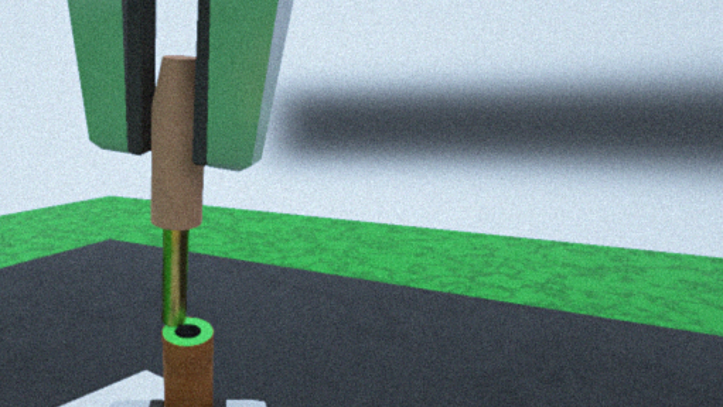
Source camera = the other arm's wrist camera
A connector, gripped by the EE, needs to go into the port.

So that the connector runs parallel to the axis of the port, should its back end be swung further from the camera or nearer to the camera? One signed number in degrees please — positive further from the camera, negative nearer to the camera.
-1
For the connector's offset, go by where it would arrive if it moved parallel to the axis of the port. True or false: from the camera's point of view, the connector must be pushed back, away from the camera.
False
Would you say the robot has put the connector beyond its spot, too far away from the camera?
Yes
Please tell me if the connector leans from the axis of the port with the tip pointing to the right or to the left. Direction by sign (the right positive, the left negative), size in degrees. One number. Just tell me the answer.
-2
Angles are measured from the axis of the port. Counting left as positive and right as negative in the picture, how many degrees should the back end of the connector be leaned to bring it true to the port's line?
2°
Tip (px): [173, 322]
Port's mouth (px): [187, 331]
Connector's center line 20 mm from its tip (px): [176, 208]
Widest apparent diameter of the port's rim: 27 px
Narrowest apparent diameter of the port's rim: 15 px
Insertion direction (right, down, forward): [-0.01, 0.92, 0.40]
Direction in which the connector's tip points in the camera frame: [-0.05, 0.93, 0.38]
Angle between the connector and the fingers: 0°
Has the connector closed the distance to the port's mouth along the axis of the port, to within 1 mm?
Yes
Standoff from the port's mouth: 0.2 mm
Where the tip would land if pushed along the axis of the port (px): [173, 324]
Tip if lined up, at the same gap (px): [187, 330]
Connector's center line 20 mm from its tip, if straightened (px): [171, 209]
